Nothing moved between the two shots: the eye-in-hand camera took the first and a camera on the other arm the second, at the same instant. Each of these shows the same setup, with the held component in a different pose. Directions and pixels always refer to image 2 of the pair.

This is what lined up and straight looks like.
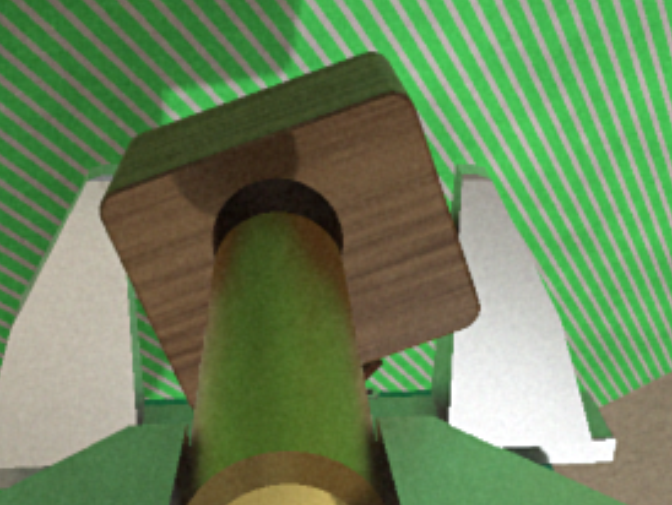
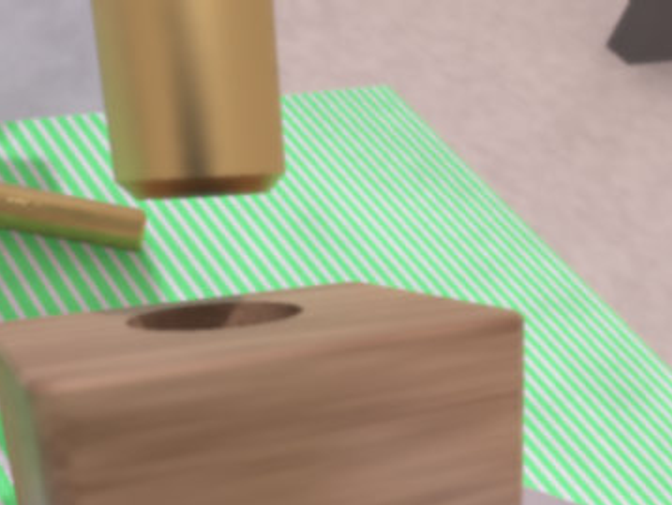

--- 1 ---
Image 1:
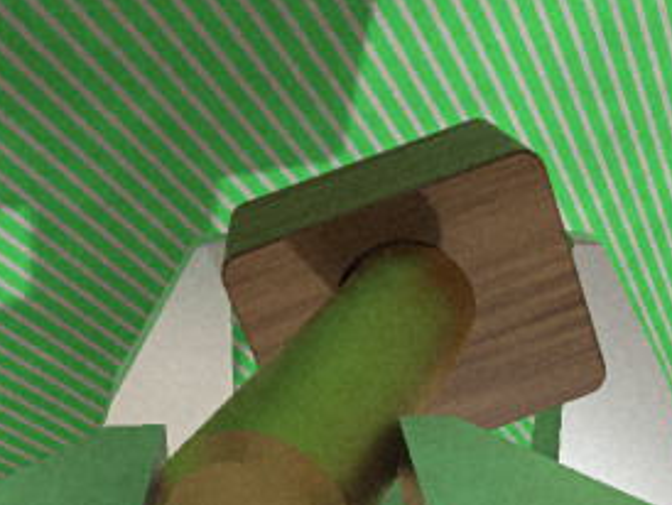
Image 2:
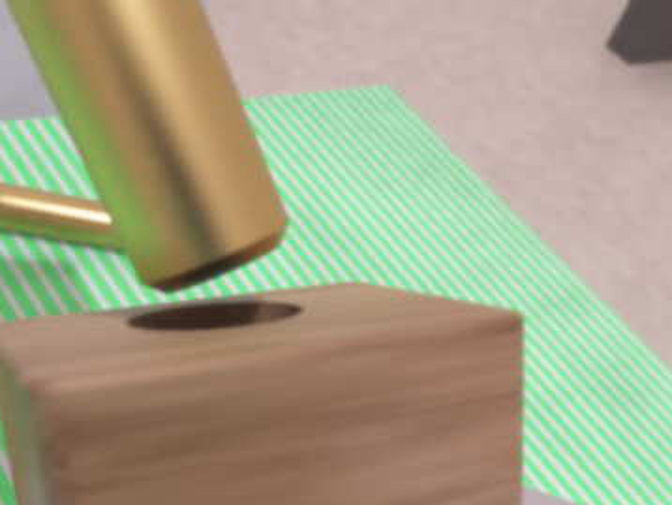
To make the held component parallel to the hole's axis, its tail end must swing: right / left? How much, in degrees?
right, 18°
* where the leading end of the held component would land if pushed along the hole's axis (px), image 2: [227, 311]

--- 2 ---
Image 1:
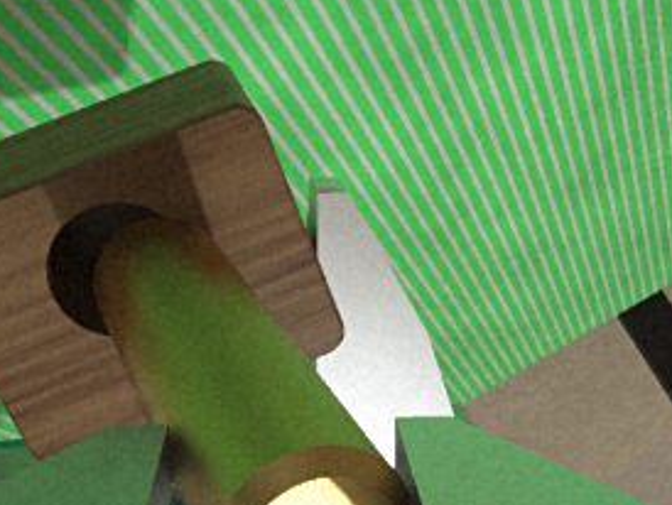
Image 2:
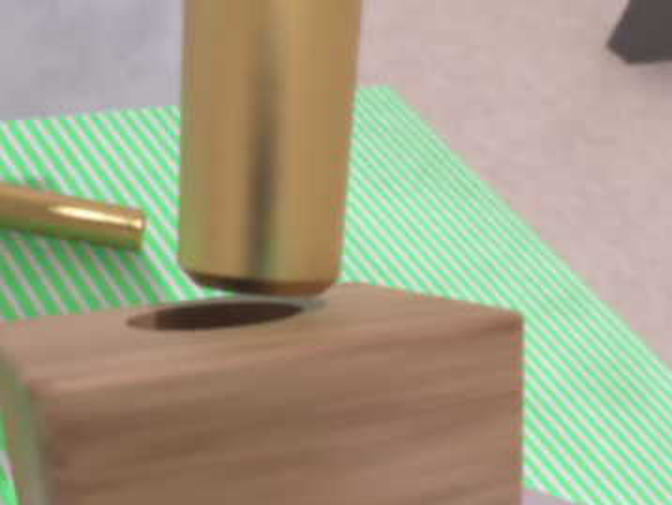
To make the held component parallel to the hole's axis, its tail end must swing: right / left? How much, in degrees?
left, 8°
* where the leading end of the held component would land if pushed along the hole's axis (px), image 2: [261, 312]

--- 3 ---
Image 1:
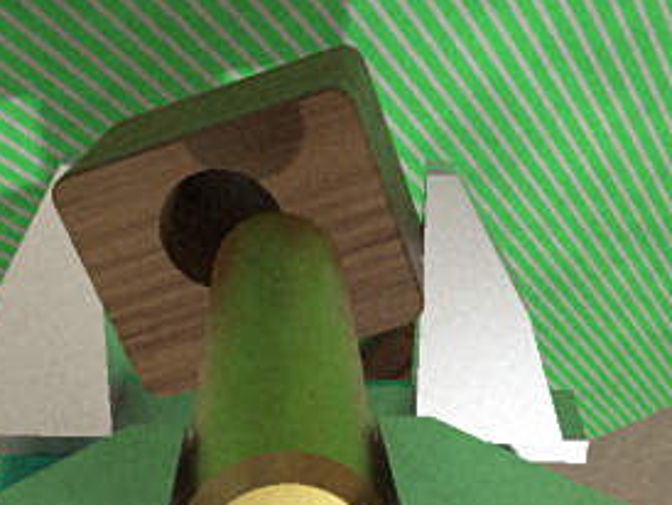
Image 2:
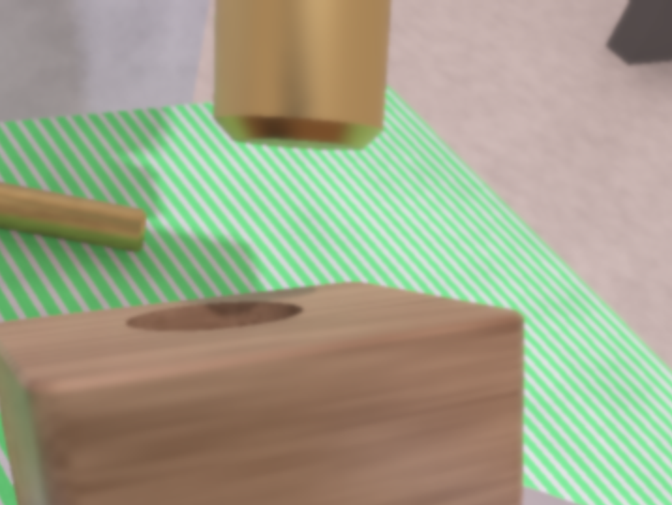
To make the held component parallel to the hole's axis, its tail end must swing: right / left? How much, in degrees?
left, 7°
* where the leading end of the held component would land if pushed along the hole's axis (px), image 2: [309, 307]

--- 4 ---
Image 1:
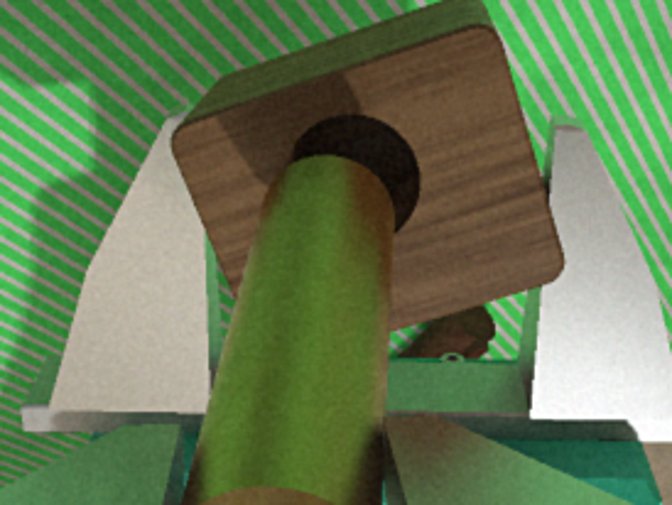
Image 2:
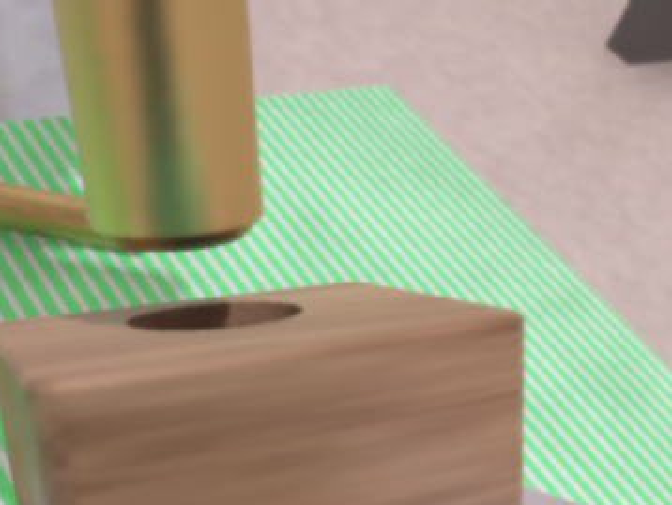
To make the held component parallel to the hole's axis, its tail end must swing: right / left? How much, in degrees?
right, 1°
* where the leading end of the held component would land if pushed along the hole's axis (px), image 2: [190, 319]

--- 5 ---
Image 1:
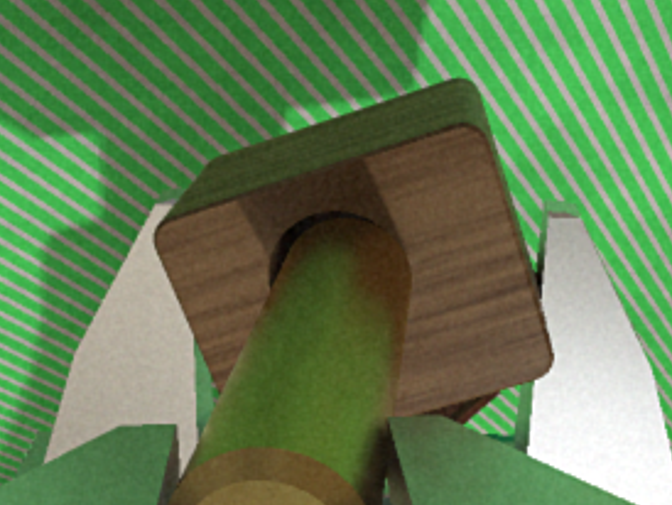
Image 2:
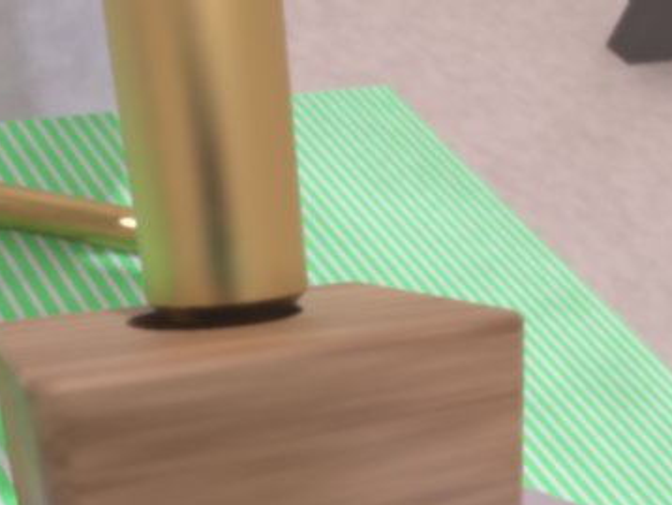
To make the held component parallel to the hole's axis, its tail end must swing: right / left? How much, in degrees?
right, 1°
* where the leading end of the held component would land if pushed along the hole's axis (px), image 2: [231, 313]
